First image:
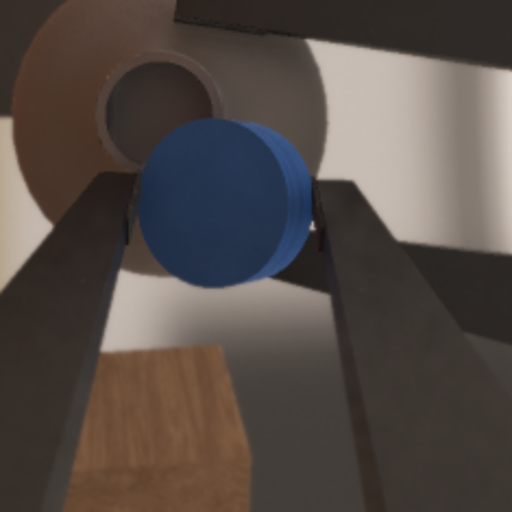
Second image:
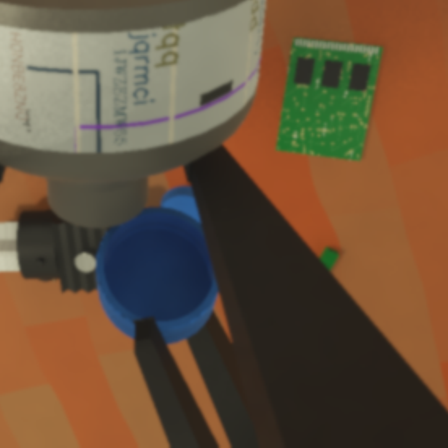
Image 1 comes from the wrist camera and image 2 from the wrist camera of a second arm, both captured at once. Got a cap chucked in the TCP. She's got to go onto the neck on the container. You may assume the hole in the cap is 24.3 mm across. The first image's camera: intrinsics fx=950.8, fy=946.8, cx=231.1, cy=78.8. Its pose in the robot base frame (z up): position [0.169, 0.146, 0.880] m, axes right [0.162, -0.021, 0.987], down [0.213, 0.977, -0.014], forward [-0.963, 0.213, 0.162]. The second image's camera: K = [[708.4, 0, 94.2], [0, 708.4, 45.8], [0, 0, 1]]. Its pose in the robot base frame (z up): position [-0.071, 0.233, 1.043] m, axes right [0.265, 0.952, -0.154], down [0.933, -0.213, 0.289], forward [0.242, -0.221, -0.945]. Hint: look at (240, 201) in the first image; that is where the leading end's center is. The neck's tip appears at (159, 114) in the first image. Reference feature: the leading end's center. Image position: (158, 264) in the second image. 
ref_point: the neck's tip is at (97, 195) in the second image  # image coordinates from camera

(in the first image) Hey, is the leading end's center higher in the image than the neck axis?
no
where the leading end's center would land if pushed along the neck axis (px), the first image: (239, 199)

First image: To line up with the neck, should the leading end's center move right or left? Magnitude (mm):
15 mm left
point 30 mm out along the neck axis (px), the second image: (99, 290)
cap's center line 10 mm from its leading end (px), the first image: (213, 202)

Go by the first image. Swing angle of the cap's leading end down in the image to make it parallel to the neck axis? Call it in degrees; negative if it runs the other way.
-2.3

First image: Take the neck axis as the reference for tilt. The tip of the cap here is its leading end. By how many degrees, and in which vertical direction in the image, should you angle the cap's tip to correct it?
2.3° up
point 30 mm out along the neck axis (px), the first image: (144, 110)
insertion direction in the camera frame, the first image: [0.00, 0.06, 1.00]
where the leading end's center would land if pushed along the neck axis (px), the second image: (159, 242)
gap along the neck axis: 6 mm
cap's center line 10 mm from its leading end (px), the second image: (157, 280)
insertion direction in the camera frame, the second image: [-0.02, -0.90, -0.44]

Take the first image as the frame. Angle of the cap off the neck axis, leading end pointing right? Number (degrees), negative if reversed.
26.2

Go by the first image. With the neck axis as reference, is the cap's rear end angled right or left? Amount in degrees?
26.2 deg left

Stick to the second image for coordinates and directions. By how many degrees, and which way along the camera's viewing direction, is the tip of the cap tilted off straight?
26.3° toward the camera

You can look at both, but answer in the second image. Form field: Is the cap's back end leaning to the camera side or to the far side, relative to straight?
The back end leans 26.3° to the far side.
